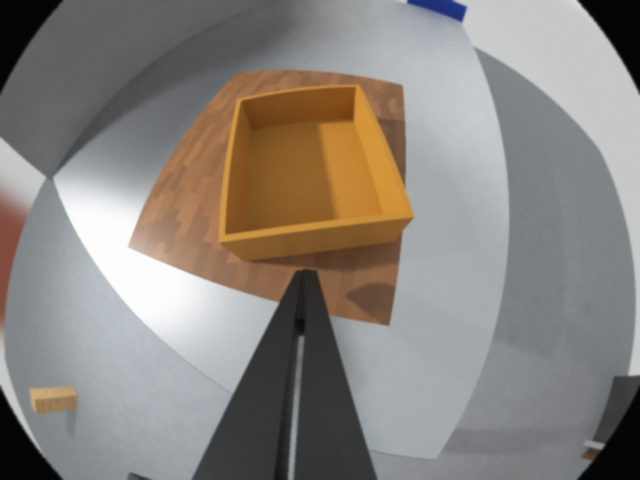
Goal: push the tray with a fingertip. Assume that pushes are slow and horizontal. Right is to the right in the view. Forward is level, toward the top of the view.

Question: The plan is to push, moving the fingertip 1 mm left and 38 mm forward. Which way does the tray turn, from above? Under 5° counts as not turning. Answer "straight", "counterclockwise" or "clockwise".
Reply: straight

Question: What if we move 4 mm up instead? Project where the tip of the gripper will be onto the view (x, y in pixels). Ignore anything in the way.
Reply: (306, 277)

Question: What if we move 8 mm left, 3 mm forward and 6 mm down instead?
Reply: (294, 274)

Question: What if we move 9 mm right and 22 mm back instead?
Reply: (322, 314)

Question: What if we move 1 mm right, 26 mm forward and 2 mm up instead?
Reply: (308, 236)
